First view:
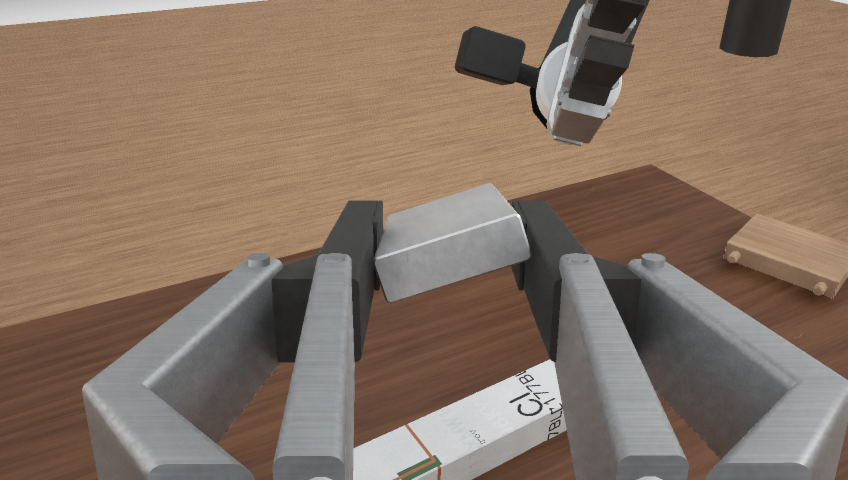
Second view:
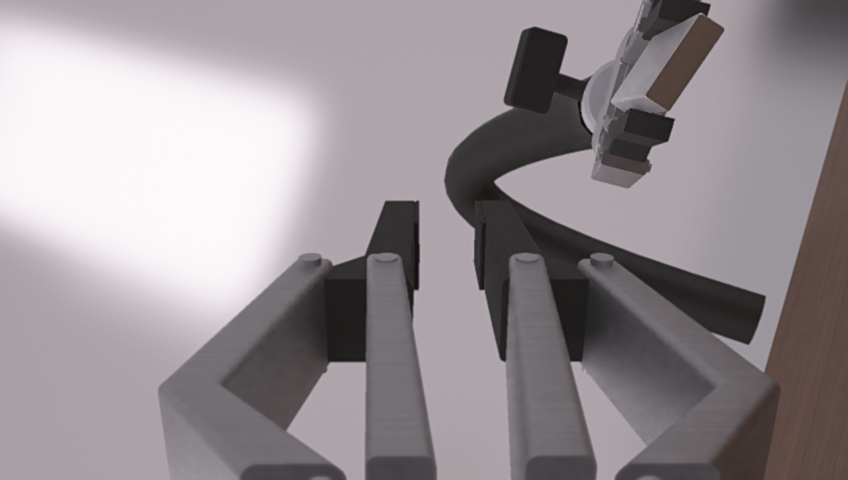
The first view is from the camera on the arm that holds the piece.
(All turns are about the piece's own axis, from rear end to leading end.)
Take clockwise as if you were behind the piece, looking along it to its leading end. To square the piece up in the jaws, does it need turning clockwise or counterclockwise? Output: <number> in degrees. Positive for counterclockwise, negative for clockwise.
-18

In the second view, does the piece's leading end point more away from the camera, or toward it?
toward

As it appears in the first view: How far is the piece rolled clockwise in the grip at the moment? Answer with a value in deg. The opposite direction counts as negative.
-18
